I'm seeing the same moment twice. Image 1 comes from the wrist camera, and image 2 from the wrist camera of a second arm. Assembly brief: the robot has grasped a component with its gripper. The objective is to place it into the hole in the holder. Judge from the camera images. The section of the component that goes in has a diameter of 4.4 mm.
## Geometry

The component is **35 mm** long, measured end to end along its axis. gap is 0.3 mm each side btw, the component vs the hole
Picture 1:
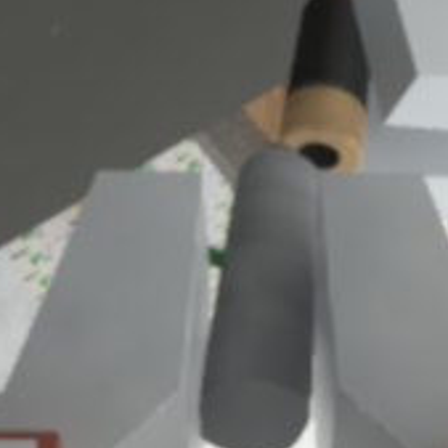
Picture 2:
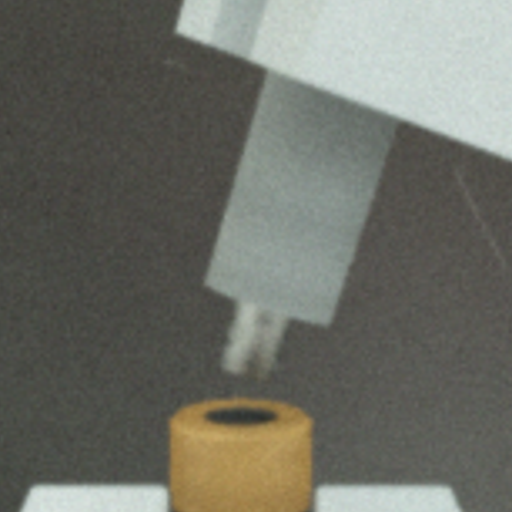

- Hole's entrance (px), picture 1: (318, 156)
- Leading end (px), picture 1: (279, 157)
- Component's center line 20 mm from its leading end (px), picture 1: (266, 283)
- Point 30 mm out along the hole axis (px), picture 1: (279, 411)
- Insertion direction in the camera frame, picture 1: [0.14, -0.78, 0.61]
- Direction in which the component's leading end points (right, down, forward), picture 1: [0.05, -0.58, 0.81]
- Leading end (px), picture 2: (245, 371)
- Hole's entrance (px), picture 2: (240, 416)
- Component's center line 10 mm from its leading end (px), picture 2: (288, 235)
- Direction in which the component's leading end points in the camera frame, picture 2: [-0.30, 0.90, 0.32]
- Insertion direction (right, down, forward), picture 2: [0.00, 0.94, 0.35]
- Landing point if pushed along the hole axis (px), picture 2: (245, 399)
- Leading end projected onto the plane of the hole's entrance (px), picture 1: (281, 142)
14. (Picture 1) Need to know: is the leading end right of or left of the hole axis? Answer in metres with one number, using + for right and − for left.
-0.0043
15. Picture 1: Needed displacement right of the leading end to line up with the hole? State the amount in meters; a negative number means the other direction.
0.0043
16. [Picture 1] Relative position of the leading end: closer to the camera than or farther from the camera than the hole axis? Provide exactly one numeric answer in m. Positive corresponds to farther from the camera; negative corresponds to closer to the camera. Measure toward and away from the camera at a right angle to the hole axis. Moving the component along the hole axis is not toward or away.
-0.0014
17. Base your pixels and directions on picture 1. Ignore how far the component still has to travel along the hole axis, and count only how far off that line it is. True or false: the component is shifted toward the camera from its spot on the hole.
True
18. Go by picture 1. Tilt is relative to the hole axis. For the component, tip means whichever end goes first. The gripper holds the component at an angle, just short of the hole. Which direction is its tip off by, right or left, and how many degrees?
Left, 3.2 degrees
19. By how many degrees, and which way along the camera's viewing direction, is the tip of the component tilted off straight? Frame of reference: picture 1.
17.2° away from the camera
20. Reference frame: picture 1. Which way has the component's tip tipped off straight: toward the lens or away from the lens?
Away from the lens, by 17.2°.
